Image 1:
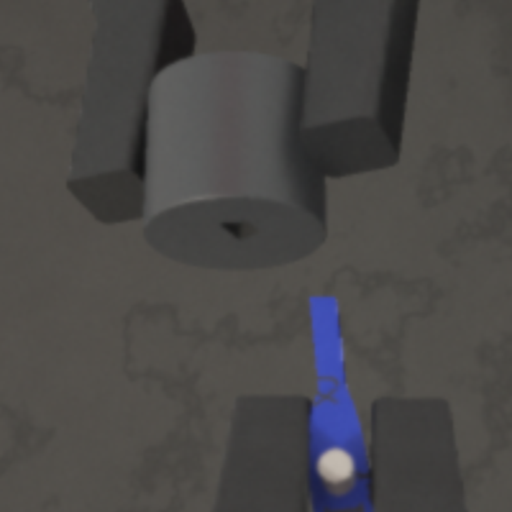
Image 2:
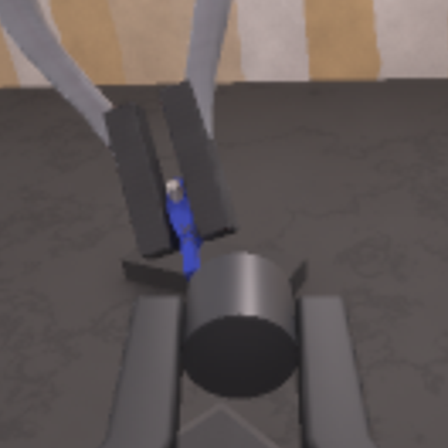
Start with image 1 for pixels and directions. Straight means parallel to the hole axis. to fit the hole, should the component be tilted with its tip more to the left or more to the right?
right

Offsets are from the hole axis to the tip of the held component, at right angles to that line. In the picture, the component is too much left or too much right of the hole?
Too much right

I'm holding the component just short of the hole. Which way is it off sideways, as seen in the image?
Right.

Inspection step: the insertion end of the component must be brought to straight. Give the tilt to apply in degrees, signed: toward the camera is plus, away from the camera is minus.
8°

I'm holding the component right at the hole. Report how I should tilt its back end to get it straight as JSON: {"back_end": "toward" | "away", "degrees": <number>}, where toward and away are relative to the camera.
{"back_end": "away", "degrees": 8}

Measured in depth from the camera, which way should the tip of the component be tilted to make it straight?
Toward the camera
